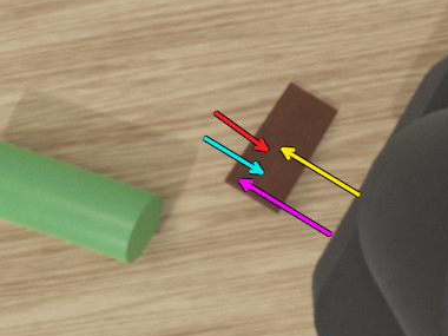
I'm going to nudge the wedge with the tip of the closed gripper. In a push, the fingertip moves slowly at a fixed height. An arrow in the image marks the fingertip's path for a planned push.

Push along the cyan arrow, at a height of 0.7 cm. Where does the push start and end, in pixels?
From (205, 138) to (261, 172)

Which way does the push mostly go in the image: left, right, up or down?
right

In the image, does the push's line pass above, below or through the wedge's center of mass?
Below it

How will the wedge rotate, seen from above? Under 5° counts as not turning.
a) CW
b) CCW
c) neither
b
